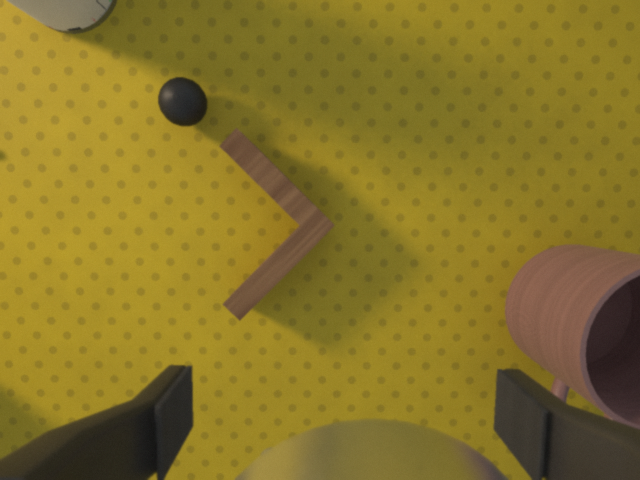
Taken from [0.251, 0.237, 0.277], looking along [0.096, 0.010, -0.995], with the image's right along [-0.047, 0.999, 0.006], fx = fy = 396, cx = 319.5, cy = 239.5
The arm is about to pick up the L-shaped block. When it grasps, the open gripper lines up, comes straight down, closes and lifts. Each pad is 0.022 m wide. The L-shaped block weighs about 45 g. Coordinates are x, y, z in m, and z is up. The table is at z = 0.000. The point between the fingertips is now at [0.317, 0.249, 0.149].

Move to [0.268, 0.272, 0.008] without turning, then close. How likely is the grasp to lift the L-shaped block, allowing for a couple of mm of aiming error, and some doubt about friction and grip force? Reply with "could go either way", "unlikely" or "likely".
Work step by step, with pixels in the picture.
Open fingertips: [293, 227] and [442, 229]
Their height above the table: 0.008 m
Way in: a finger hits the L-shaped block at [289, 215].
Answer: unlikely
